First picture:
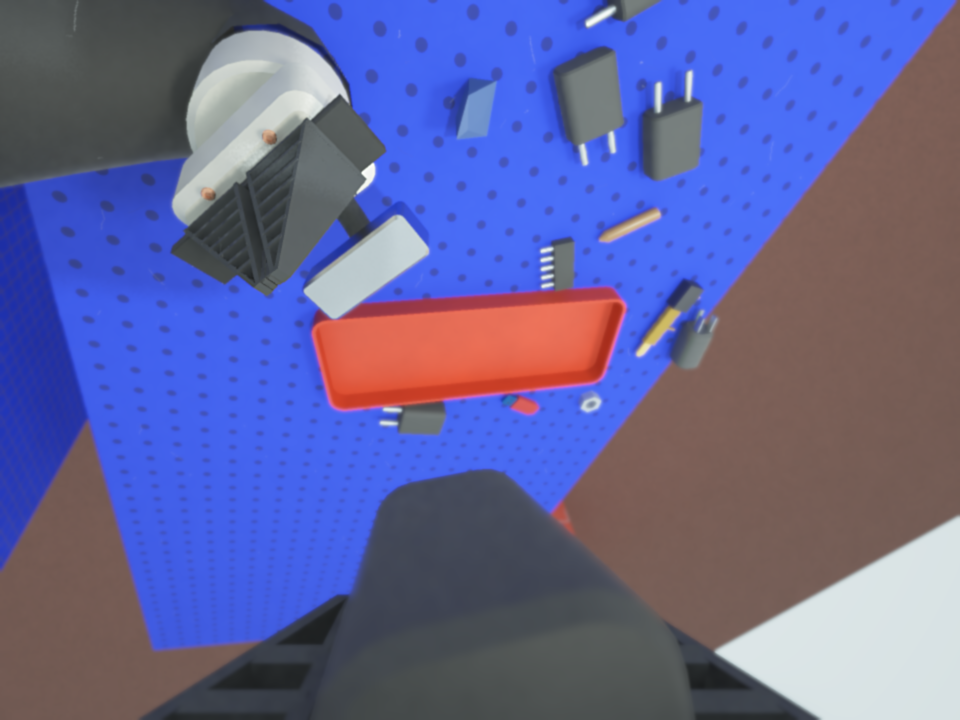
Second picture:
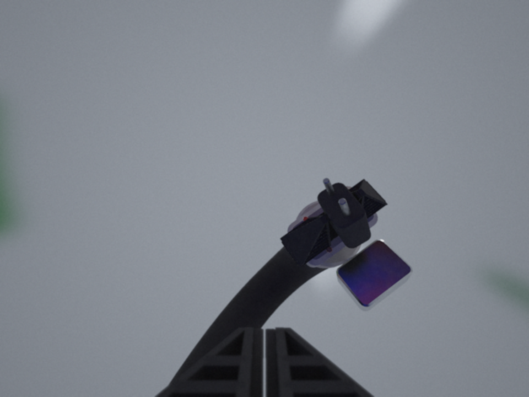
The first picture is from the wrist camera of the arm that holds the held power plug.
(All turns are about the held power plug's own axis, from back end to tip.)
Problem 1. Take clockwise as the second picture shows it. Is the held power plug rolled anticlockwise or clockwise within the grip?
Clockwise

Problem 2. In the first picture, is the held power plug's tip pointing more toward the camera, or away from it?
Away

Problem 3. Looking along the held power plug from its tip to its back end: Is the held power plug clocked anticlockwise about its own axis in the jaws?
No

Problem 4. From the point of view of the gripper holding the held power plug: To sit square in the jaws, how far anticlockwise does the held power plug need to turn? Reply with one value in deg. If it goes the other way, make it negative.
-9

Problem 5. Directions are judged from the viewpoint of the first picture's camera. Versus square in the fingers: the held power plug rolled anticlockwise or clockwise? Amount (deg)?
Anticlockwise, 9°
